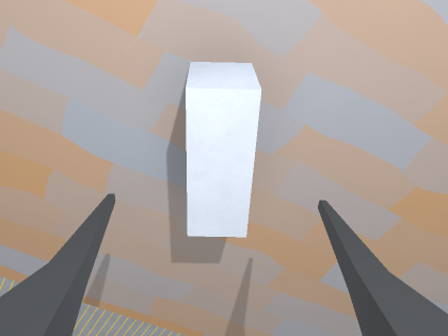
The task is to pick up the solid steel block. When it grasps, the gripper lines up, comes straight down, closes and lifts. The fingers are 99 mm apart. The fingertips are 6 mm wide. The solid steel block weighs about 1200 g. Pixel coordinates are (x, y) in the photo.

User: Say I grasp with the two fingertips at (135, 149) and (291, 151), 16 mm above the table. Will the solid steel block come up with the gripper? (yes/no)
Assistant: yes
